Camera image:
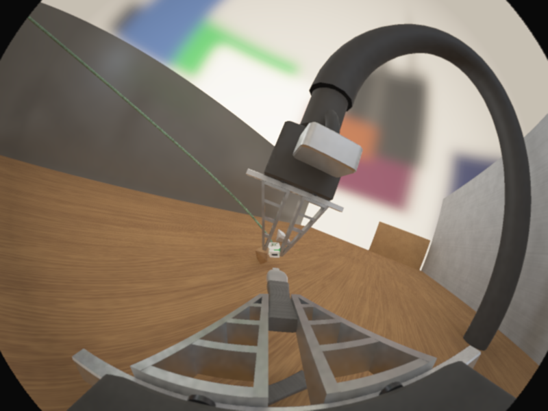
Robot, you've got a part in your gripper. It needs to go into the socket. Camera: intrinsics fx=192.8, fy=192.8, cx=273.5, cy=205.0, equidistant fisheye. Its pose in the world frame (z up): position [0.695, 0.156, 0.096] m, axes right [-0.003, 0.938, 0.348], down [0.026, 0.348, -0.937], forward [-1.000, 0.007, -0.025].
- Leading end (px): (275, 268)
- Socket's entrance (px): (274, 254)
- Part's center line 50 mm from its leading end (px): (278, 291)
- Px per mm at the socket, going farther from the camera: 1.0
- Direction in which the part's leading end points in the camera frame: [-0.02, 0.05, 1.00]
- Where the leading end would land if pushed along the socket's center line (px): (274, 257)
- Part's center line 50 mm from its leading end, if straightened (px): (280, 299)
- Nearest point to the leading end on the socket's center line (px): (276, 265)
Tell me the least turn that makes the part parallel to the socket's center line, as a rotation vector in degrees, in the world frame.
[0, 5, 3]
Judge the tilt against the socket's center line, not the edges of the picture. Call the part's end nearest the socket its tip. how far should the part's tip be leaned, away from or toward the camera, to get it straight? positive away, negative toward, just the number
-6°
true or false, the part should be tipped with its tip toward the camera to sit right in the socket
true
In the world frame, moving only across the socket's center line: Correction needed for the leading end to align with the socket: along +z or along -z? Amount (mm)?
+z, 3.1 mm
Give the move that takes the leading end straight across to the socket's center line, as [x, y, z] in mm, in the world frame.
[0.0, -0.5, 3.1]
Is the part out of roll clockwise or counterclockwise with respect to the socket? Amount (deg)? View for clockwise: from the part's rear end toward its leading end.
Unclear from this view: probably between 41 degrees clockwise and 4 degrees counterclockwise. A closer look or another angle would help.
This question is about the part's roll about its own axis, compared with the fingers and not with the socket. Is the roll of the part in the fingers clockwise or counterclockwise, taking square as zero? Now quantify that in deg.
Hard to tell from this view: somewhere between 20 degrees clockwise and 26 degrees counterclockwise. I'd look again from closer, or from another side.
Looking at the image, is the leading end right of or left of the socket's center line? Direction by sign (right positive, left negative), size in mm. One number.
-1.1
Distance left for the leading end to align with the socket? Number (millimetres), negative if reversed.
-1.1
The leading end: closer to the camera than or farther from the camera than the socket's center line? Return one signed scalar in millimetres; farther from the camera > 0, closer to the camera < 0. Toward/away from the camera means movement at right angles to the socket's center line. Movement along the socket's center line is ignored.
+3.0
